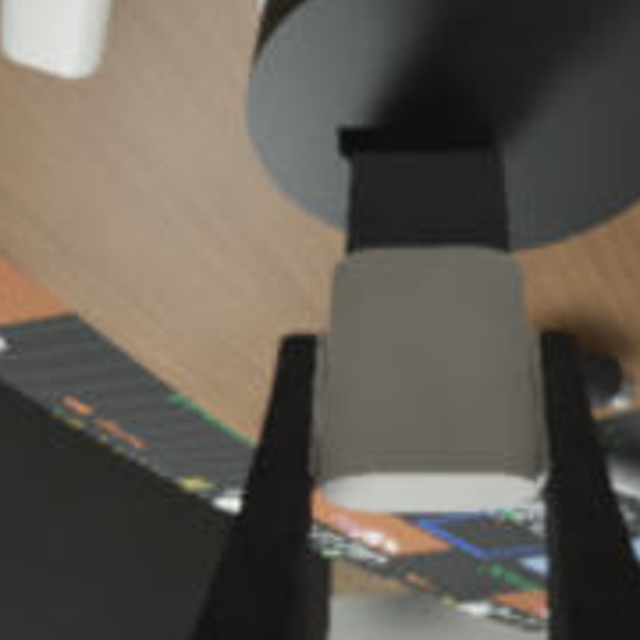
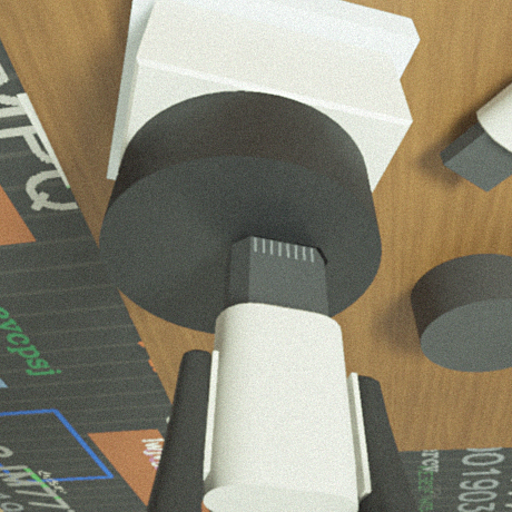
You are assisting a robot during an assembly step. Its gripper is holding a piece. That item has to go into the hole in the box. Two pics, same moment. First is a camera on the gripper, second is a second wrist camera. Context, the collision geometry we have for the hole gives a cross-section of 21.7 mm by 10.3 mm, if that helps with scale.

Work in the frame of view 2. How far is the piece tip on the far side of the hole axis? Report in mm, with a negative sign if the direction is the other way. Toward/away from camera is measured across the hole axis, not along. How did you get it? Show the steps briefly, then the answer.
View 2: tip at [277, 254], hole at [281, 255]
View 1: tip at [426, 172], hole at [414, 150]
Let g be the gap along the axis, d the offset away from view 2's camera, and s the offset to the right in view 2
s ≈ -0.9 mm
In view 2 it looks -0.2 mm out along the axis: 0.79 g + 0.61 d = -0.2
In view 1 it looks 3.2 mm out along the axis: 0.76 g - 0.62 d + 0.19 s = 3.2
Solving: g = 2.0 mm, d = -3.0 mm
Answer: -3.0
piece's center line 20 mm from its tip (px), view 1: [427, 292]
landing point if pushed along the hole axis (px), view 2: [277, 247]
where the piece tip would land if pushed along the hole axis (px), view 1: [426, 161]
